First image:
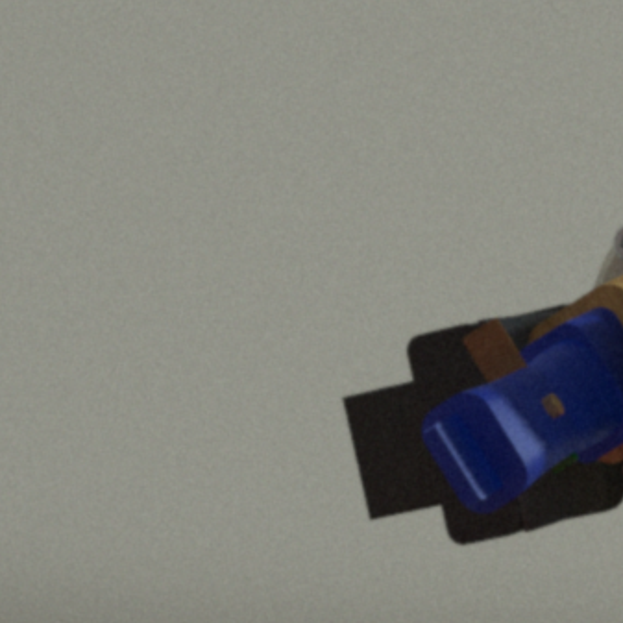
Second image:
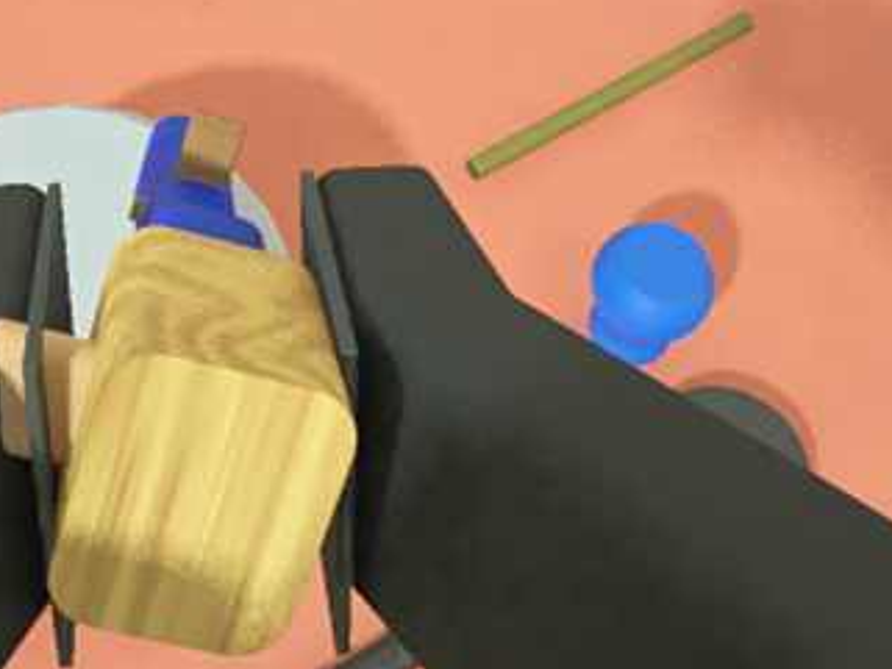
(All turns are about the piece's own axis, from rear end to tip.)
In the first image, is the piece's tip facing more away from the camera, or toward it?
Toward
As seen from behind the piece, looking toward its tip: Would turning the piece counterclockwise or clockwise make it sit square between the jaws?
Counterclockwise
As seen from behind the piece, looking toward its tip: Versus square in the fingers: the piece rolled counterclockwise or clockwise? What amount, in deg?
Clockwise, 18.1°
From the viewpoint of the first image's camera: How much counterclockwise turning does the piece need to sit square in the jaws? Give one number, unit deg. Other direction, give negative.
-18.1
